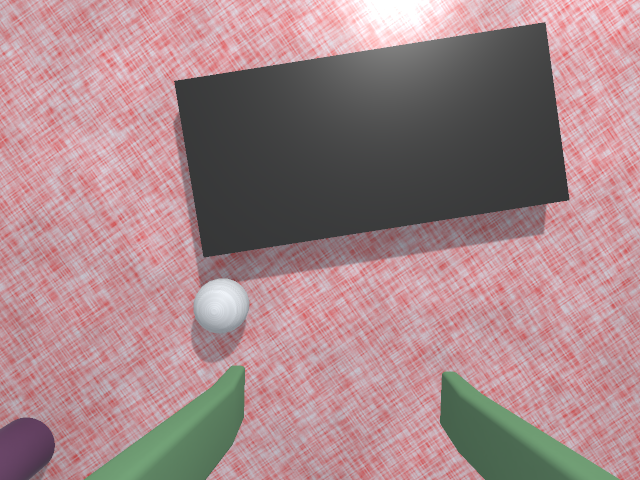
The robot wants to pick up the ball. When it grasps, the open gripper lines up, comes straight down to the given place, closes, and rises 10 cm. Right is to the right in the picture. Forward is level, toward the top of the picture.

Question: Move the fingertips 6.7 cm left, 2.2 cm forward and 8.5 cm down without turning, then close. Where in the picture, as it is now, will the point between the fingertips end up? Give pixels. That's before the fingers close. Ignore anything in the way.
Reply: (220, 292)

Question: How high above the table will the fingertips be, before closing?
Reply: 0.9 cm

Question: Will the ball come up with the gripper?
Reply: Yes

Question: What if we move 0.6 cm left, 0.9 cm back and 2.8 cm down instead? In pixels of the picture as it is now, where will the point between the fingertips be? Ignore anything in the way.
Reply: (325, 385)

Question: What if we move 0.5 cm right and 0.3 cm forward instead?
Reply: (356, 389)

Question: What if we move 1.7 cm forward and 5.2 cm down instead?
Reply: (336, 314)

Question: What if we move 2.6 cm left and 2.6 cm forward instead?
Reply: (268, 324)
